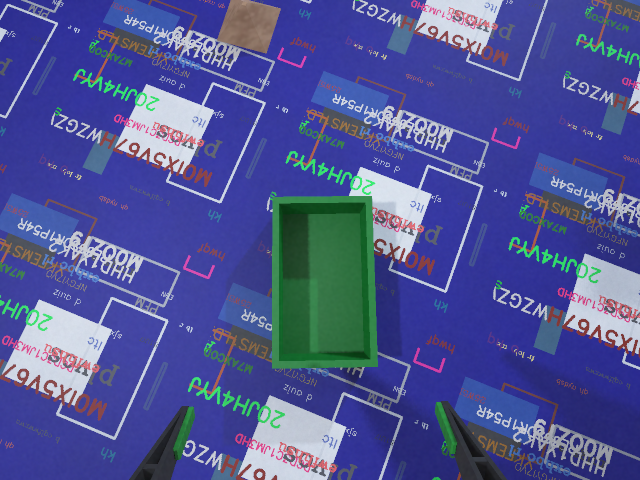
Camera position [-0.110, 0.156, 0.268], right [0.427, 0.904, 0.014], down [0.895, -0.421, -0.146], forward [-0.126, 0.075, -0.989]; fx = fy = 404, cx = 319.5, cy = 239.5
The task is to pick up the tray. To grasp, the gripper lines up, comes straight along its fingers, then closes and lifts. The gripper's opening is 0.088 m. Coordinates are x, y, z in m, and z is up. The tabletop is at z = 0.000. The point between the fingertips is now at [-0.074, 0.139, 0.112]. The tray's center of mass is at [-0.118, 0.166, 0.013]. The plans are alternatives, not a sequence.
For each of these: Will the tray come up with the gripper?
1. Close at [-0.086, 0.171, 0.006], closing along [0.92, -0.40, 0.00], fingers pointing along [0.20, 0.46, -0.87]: Yes.
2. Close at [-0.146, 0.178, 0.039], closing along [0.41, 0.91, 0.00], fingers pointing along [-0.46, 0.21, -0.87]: No.
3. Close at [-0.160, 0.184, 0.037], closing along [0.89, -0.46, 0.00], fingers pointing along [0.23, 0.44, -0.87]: No.
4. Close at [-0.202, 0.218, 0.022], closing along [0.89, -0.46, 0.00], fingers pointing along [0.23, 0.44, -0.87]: No.
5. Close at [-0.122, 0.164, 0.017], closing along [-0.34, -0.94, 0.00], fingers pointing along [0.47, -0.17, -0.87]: Yes.
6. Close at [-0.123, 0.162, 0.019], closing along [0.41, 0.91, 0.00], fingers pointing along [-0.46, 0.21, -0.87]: Yes.
